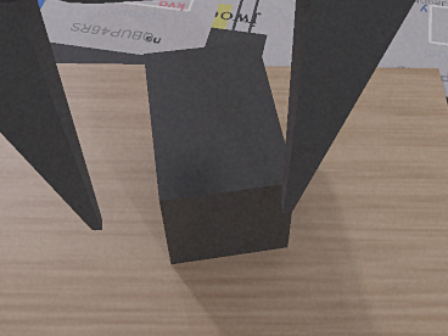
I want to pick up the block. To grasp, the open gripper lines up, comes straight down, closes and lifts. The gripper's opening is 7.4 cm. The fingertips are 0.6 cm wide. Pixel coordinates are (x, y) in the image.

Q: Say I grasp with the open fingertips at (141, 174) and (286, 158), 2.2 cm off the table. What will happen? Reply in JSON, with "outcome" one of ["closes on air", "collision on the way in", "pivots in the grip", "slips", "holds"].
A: {"outcome": "holds"}
